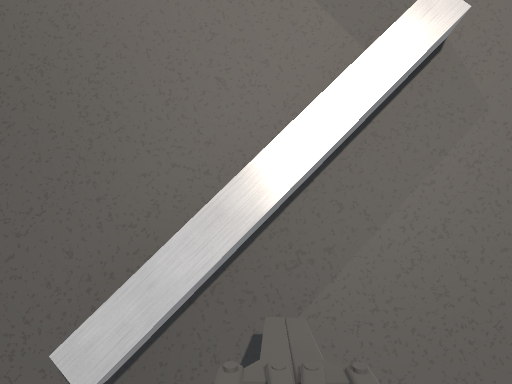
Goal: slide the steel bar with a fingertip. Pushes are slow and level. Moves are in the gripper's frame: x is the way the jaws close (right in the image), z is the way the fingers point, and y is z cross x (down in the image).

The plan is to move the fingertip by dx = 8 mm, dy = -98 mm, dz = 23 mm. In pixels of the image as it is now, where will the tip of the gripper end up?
(297, 135)

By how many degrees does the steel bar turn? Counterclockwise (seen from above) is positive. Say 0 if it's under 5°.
0
